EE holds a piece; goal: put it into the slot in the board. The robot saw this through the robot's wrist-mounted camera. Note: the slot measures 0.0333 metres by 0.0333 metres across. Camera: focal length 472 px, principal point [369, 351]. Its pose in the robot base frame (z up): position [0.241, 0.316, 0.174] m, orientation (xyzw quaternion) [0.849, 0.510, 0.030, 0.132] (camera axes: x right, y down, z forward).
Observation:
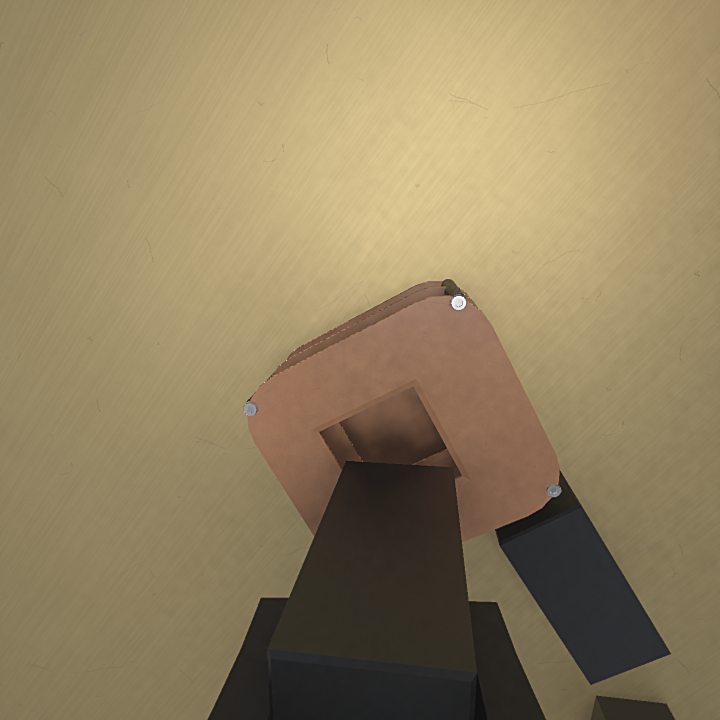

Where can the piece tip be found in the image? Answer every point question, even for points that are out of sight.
[397, 511]
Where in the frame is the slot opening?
[390, 455]
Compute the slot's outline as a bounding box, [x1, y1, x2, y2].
[318, 387, 462, 518]
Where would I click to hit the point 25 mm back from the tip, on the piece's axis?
[391, 565]
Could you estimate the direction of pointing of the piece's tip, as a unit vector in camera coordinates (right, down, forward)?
[0.12, -0.19, 0.97]
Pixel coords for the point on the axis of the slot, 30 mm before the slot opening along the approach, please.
[385, 511]
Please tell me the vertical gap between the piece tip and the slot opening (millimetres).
11.3
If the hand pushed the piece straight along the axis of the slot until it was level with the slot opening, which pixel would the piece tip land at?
[398, 491]
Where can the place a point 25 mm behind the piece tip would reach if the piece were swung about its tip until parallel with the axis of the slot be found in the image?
[395, 571]
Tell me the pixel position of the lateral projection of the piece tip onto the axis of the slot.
[388, 473]
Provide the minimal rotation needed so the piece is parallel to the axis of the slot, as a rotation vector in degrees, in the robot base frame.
[0, 4, 0]
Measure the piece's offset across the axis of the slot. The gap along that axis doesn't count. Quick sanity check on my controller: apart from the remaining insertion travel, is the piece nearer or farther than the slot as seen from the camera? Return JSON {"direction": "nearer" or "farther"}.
{"direction": "farther"}
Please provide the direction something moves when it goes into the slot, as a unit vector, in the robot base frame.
[0.00, 0.00, -1.00]
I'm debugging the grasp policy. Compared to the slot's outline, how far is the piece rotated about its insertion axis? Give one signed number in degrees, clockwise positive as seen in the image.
29°
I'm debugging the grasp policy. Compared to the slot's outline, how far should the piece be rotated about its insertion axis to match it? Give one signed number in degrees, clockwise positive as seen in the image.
-29°
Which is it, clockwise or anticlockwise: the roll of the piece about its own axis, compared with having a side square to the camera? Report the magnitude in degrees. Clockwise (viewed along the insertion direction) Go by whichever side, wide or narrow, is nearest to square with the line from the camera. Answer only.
5° anticlockwise
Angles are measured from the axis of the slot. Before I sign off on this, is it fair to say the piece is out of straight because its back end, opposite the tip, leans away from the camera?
No
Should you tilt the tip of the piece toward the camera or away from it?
toward
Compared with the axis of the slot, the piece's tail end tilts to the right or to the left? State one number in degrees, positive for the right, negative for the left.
-2
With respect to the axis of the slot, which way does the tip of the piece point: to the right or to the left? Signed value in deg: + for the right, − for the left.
2
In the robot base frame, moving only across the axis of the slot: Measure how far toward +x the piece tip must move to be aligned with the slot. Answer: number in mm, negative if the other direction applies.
-12.2
